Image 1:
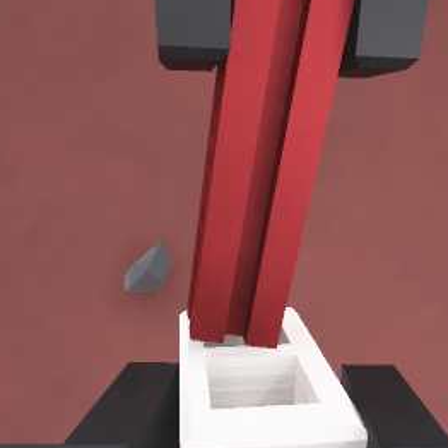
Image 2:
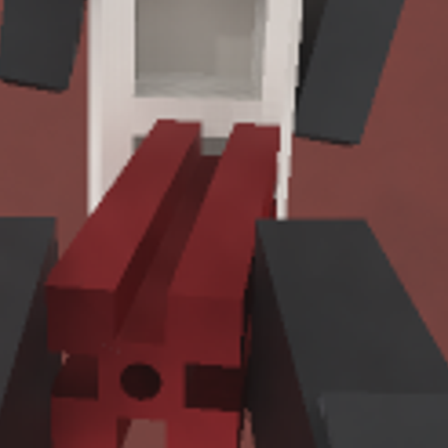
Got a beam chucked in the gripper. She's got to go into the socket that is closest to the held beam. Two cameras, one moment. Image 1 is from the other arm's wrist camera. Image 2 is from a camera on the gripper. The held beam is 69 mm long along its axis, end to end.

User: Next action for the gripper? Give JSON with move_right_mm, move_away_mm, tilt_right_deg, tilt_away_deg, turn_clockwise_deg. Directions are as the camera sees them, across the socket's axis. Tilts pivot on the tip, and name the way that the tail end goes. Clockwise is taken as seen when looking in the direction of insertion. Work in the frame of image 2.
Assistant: {"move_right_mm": -4.3, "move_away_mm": 2.7, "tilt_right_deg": 9, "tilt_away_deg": 1, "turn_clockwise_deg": 1}
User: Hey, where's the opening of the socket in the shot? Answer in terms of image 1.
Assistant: (242, 329)
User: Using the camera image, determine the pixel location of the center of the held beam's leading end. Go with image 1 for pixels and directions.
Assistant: (229, 327)
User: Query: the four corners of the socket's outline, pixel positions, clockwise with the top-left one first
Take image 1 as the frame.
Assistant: (200, 315), (275, 313), (291, 344), (203, 347)
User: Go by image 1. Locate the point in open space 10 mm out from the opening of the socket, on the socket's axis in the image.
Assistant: (243, 290)
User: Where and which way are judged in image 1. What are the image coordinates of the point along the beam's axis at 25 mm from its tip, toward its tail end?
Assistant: (247, 223)
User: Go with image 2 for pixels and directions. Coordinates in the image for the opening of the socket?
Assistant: (193, 195)
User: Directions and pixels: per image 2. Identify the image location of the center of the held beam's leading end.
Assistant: (217, 180)
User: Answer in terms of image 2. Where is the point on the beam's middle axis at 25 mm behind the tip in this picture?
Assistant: (197, 232)
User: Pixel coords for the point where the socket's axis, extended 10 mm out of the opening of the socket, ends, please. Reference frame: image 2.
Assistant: (195, 215)
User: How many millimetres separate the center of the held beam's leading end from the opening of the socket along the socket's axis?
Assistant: 2 mm
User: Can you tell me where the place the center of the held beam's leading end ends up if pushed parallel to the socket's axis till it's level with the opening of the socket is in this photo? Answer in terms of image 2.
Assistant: (216, 177)
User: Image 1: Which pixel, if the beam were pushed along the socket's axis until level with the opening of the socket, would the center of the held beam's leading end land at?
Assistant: (229, 334)
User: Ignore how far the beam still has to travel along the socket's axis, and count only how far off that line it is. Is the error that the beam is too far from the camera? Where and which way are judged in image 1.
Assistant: No
